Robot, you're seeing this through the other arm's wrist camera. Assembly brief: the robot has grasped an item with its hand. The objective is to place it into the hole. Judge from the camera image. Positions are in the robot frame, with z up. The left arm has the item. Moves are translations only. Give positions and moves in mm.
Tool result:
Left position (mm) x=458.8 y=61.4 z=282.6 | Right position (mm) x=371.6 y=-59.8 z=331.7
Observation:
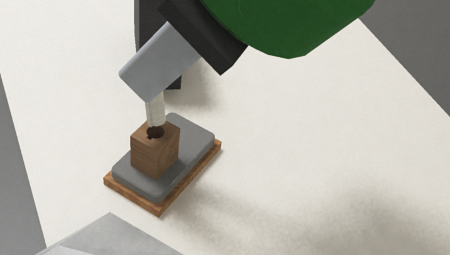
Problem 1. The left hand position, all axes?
x=458.8 y=61.4 z=282.6
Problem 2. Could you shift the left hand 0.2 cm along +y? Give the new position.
x=458.8 y=63.4 z=282.6
